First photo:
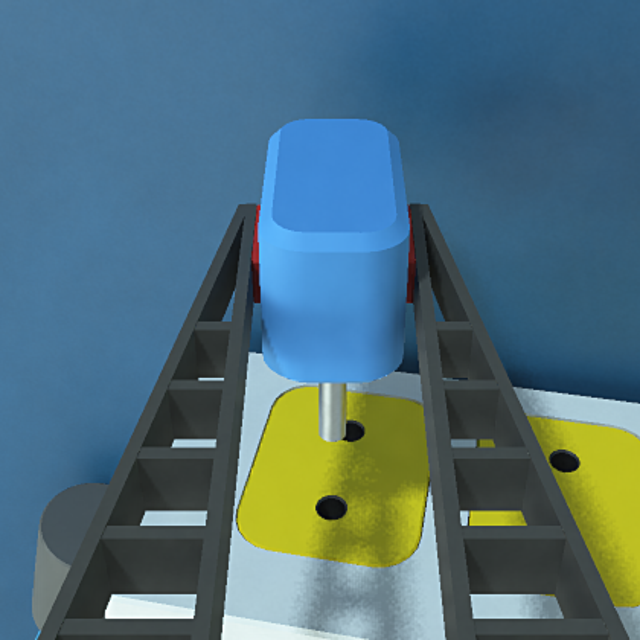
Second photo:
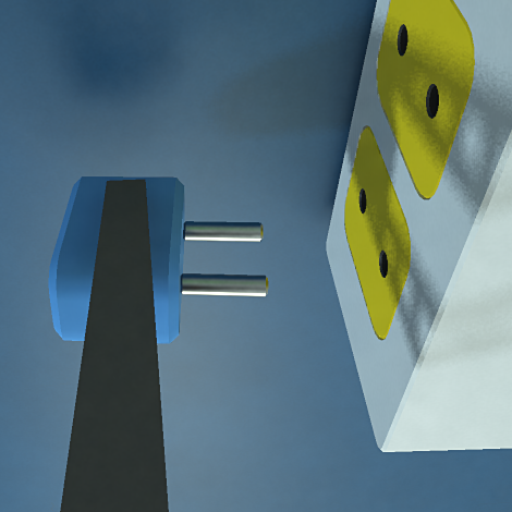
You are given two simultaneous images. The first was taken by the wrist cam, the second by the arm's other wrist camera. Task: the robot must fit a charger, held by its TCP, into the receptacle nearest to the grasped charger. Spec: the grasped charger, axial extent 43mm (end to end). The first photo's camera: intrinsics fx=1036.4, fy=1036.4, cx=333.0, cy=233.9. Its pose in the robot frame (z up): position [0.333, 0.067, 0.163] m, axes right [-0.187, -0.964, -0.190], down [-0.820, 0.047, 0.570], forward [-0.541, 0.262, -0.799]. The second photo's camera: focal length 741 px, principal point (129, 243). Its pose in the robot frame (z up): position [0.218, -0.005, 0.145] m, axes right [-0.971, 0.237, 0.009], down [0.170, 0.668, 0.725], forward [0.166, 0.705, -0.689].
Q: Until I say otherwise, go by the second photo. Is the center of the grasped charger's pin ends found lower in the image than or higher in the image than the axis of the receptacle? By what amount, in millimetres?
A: lower, 4.8 mm
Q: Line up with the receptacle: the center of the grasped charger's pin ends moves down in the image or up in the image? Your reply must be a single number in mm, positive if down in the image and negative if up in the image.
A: -4.8
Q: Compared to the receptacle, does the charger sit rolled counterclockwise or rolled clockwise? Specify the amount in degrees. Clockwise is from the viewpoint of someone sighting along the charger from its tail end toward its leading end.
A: counterclockwise, 11°
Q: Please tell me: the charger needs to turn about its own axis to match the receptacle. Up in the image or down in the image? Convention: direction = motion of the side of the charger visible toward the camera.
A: down
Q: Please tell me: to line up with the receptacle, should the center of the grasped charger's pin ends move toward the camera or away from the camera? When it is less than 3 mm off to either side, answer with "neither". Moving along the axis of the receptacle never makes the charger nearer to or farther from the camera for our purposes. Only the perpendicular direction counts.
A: away
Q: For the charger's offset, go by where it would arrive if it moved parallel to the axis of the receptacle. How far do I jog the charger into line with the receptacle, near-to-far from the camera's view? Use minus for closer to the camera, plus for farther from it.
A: +3.7 mm
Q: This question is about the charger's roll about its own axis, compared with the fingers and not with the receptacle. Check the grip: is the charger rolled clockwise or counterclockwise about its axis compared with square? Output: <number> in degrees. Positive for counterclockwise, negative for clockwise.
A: 0
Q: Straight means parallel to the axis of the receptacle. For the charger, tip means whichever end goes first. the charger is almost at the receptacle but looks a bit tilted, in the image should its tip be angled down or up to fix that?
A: its tip should be angled up.
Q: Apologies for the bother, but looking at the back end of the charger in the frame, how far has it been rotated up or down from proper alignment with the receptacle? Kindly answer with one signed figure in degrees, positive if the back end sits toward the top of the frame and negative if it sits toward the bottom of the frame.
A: +3°
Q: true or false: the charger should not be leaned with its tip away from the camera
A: false
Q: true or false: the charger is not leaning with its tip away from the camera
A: true
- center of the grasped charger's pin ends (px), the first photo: (332, 396)
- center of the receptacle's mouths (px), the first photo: (341, 467)
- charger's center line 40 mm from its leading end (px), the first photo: (333, 185)
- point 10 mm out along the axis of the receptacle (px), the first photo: (341, 429)
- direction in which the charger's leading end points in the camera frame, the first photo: [-0.01, 0.86, 0.50]
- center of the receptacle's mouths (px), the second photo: (372, 231)
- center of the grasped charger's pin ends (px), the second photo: (264, 257)
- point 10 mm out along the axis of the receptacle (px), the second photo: (325, 233)
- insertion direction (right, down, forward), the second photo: [1.00, -0.04, -0.03]
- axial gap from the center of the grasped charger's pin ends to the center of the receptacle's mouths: 23.9 mm
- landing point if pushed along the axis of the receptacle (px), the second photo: (378, 253)
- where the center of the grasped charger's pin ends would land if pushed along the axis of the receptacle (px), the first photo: (332, 492)
